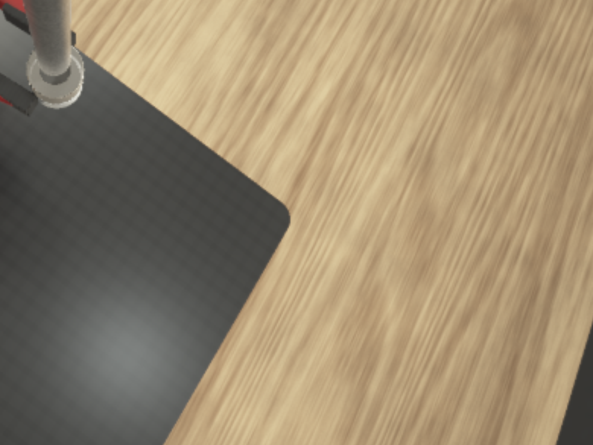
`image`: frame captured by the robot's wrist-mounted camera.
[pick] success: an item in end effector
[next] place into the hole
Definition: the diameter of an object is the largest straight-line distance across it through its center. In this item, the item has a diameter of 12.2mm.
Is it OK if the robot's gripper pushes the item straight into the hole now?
Yes. It's lined up and straight, so push it straight in.

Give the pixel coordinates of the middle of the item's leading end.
[54, 59]

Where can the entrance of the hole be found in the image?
[55, 69]

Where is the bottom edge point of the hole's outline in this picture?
[55, 85]

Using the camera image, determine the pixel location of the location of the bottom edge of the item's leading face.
[54, 75]

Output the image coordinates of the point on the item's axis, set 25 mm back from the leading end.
[51, 37]

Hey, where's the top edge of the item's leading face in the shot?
[54, 42]

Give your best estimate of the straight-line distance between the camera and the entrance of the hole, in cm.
19.7 cm

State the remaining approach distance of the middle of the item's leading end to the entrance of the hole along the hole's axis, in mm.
Can't tell exactly when looking along the axis: roughly 0 to 18 mm. A side view would settle it.

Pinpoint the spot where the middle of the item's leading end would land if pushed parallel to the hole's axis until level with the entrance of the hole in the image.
[55, 69]
